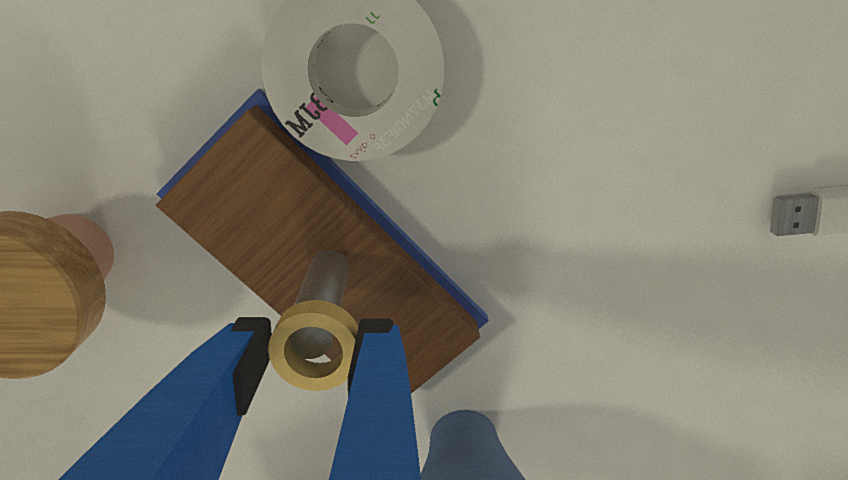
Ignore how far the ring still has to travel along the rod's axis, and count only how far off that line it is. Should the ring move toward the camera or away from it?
away

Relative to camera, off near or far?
Near

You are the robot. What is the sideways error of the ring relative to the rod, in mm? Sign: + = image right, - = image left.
+2.4 mm
